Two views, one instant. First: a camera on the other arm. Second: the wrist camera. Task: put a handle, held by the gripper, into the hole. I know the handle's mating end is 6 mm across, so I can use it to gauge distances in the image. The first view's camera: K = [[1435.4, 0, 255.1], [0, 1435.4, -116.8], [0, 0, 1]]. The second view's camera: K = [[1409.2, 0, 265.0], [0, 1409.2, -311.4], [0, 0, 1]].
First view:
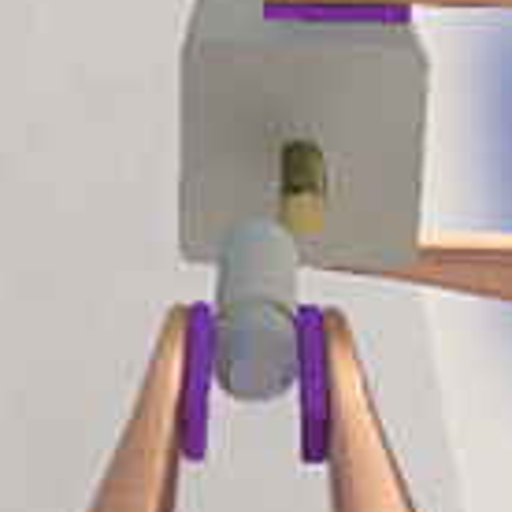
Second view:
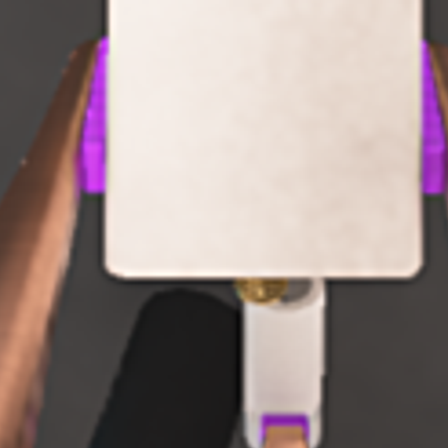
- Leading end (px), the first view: (304,215)
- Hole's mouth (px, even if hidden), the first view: (257,253)
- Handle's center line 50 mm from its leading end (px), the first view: (296,54)
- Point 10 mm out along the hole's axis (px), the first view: (257,211)
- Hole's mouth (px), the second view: (285,283)
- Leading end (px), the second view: (261,287)
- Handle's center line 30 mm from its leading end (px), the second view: (263,58)
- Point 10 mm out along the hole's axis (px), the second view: (286,212)
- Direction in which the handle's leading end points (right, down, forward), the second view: [-0.01, 0.95, 0.31]
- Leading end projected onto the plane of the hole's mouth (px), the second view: (261,317)
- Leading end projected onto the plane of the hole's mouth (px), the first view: (305,233)

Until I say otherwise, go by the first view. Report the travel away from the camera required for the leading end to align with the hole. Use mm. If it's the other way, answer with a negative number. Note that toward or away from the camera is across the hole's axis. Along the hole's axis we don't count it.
2.6

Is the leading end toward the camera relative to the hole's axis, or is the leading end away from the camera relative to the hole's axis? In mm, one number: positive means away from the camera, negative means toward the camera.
-2.6

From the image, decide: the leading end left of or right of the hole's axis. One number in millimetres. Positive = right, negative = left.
5.7

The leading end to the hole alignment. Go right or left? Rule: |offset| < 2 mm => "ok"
Left

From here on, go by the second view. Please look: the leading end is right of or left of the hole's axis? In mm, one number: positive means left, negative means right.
2.7

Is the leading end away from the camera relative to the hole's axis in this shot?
No

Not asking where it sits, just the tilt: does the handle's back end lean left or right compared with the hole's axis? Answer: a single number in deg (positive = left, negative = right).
0.0
